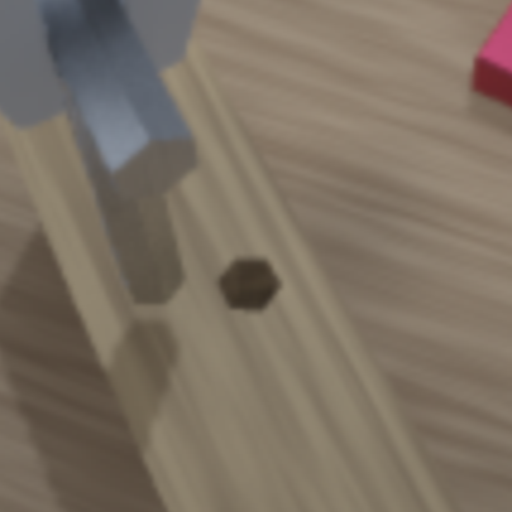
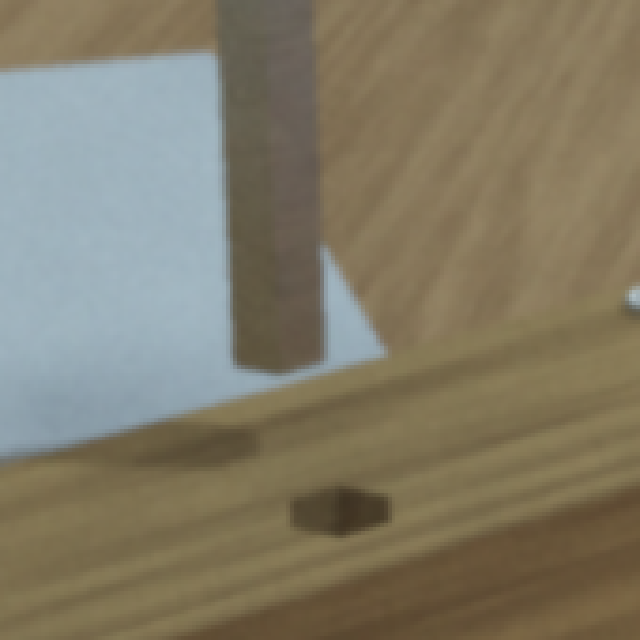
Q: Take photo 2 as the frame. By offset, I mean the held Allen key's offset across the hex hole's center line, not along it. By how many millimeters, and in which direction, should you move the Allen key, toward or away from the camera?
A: 11.5 mm toward the camera
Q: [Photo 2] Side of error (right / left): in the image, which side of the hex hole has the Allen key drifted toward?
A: Left
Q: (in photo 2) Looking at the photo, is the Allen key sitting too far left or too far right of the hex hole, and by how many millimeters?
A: Too far left, 4.3 mm
